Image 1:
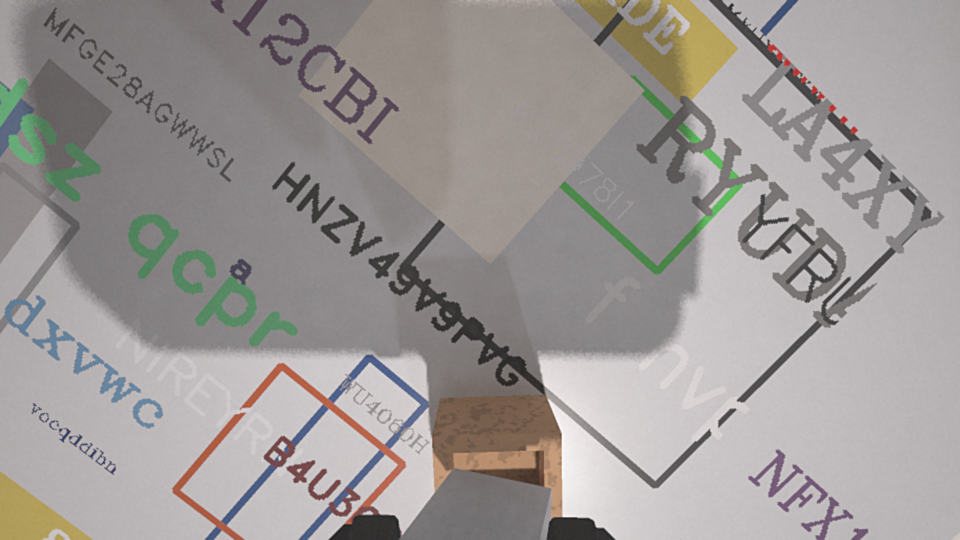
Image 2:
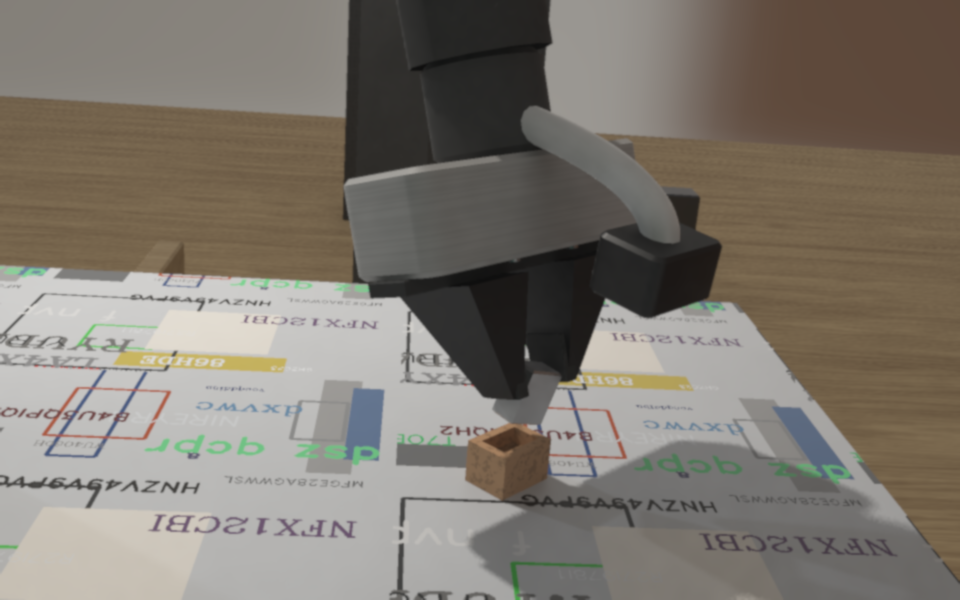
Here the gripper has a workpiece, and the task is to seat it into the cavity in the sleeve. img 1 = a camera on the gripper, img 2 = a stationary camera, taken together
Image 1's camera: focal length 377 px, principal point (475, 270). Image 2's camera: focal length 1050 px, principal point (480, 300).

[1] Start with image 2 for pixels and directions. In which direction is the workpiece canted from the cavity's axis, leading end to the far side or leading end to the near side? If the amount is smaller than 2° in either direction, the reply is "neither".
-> Near side

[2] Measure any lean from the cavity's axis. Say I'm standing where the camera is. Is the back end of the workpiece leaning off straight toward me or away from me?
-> Away

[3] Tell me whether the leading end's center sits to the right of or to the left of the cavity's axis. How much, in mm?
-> Right, 2 mm

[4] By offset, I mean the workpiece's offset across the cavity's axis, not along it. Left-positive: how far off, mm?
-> -2 mm

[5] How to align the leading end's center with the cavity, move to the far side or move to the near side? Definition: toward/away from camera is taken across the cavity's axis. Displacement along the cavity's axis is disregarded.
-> Far side

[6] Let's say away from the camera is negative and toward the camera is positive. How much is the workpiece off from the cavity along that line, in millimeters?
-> +1 mm

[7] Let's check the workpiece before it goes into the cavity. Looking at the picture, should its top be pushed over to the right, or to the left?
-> Left

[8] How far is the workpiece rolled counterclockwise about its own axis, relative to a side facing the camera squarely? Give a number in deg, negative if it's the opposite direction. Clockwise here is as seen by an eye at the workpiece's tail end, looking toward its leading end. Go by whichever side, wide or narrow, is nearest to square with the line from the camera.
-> -36
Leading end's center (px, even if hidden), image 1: (500, 506)
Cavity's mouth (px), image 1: (498, 480)
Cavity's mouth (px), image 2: (510, 439)
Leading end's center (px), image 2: (515, 418)
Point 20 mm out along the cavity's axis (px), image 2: (513, 396)
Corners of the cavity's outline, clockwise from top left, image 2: (481, 440), (514, 426), (538, 438), (505, 453)
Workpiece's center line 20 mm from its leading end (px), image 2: (534, 375)
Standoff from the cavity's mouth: 11 mm
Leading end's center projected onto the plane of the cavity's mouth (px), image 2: (513, 441)
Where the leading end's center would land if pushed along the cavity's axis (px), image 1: (497, 471)

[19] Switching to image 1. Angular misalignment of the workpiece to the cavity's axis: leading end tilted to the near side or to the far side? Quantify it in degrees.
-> Far side, 9°

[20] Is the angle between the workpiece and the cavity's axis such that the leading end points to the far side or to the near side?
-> Far side

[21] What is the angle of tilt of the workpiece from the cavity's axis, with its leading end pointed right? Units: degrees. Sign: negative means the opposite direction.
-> 18

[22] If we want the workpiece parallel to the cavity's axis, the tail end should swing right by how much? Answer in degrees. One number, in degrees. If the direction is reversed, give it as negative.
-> 18

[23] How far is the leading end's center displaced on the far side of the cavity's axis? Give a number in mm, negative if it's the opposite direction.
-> -2

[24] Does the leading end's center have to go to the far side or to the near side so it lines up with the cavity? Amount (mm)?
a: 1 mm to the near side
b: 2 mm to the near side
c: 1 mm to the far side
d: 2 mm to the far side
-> d
